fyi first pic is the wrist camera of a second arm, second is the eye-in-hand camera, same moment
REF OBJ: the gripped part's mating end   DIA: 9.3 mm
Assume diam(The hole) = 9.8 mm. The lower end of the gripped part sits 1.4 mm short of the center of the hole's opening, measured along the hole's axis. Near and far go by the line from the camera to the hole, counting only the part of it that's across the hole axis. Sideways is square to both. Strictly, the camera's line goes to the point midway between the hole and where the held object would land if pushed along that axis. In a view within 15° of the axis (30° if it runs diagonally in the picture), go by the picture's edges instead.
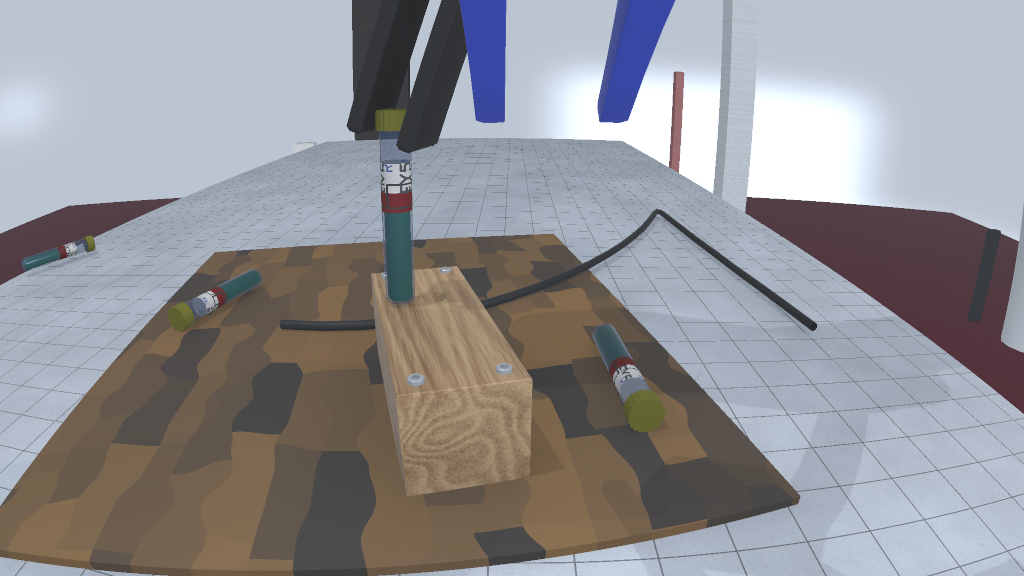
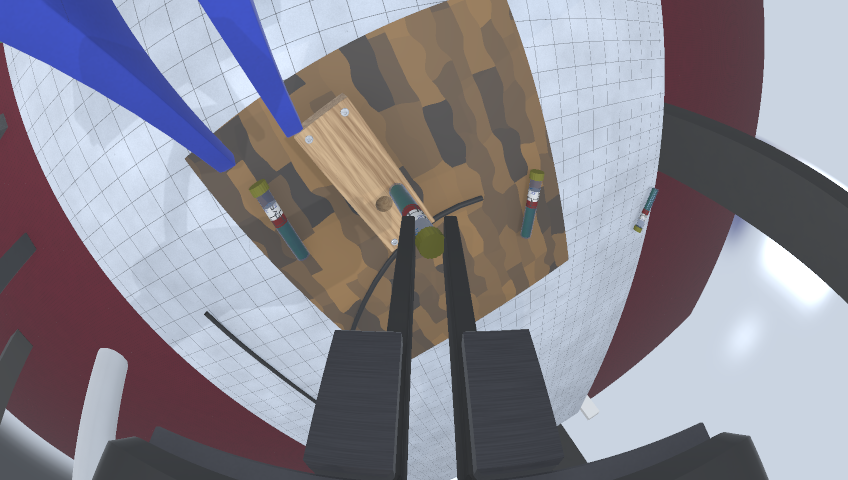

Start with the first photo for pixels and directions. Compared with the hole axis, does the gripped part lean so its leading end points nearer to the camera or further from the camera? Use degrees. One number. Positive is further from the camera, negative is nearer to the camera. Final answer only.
0.7
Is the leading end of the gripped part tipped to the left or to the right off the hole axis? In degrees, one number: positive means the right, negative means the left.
-0.7
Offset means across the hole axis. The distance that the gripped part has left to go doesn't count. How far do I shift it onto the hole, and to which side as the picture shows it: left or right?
9.8 mm to the right
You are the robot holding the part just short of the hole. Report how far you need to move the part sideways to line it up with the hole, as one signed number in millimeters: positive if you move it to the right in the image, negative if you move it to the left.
+9.8 mm
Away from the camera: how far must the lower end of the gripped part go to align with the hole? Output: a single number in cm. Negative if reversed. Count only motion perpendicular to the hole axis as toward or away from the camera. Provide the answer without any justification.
0.42
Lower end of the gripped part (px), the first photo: (400, 299)
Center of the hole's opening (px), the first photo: (431, 297)
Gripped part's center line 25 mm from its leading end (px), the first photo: (397, 222)
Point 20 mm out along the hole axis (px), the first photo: (428, 237)
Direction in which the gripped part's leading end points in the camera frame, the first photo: [-0.02, 0.93, 0.36]
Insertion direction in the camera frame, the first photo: [-0.01, 0.94, 0.35]
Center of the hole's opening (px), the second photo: (384, 204)
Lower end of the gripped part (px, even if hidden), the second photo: (396, 190)
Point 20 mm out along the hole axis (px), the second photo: (392, 220)
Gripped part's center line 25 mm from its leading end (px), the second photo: (409, 209)
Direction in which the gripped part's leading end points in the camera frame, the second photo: [-0.32, -0.50, 0.80]
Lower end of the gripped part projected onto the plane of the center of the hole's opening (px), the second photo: (396, 189)
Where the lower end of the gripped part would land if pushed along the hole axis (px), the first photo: (401, 303)
